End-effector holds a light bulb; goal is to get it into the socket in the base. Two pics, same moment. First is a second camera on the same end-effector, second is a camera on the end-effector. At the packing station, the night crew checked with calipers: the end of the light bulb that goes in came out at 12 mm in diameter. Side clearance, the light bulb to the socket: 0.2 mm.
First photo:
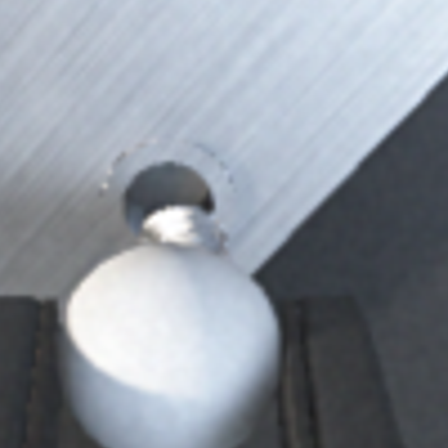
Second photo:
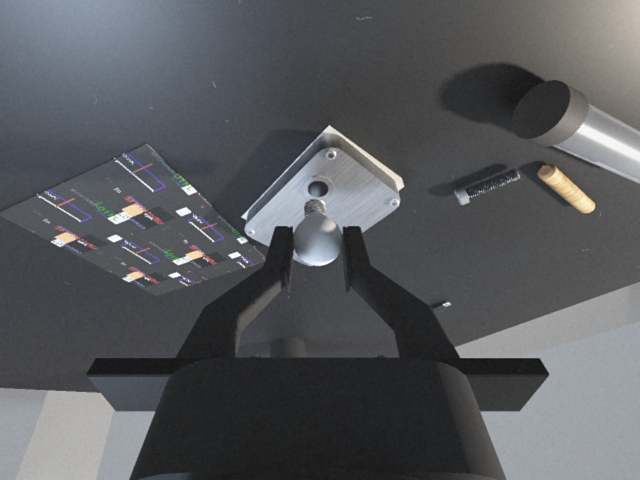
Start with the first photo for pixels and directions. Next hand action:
Tilt the light bulb's rear end 4° right and 4° toward the camera, pivoting on its leading end. Shift the light bulb 1.9 mm left. Then slide it straight in.
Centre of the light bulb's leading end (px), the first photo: (183, 246)
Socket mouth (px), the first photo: (168, 205)
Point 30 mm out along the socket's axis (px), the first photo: (168, 298)
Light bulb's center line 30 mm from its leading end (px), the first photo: (167, 370)
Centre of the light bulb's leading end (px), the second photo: (314, 206)
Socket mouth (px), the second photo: (318, 189)
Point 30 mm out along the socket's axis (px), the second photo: (318, 226)
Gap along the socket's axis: 14.6 mm
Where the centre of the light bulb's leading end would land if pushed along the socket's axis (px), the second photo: (314, 189)
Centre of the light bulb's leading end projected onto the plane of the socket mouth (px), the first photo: (182, 205)
